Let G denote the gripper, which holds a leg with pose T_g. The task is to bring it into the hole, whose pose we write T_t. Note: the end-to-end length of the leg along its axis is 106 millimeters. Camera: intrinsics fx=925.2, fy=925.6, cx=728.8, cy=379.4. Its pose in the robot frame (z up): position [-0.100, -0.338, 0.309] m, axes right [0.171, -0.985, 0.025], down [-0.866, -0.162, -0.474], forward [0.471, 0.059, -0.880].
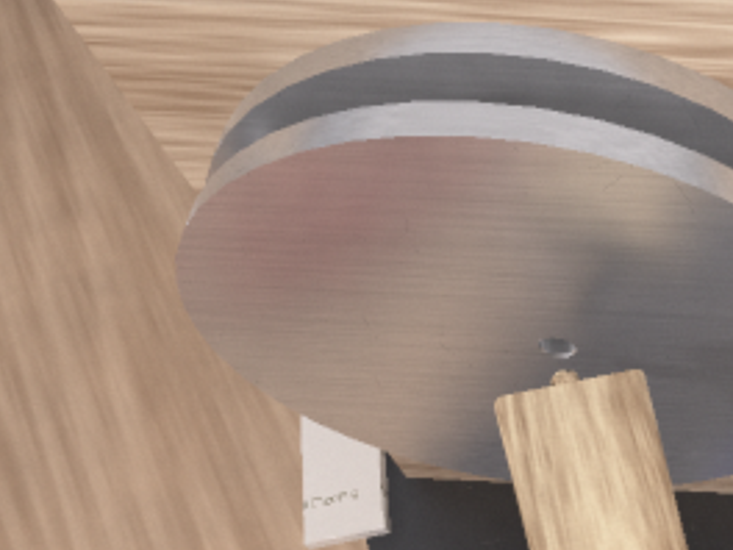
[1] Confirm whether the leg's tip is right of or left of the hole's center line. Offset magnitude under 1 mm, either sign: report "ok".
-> right
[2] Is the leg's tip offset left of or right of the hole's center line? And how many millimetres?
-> right, 3 mm
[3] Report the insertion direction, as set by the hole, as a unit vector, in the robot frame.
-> [0.99, 0.13, 0.00]
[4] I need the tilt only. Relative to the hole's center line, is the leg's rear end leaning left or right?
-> right
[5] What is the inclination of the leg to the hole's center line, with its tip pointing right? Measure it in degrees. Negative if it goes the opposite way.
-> -13
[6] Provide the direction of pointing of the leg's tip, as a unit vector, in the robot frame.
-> [0.83, 0.42, -0.36]
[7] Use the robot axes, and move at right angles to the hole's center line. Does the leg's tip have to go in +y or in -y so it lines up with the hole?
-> +y
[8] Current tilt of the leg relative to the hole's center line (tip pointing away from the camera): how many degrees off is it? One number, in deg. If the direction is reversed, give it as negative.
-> 25
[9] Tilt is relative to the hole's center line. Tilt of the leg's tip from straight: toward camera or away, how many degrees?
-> Away, 25°
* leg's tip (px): (565, 380)
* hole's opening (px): (557, 347)
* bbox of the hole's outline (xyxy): [540, 339, 574, 356]
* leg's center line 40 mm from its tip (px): (600, 523)
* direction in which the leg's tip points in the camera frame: [-0.28, -0.62, 0.73]
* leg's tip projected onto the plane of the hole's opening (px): (569, 348)
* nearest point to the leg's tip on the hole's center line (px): (552, 380)
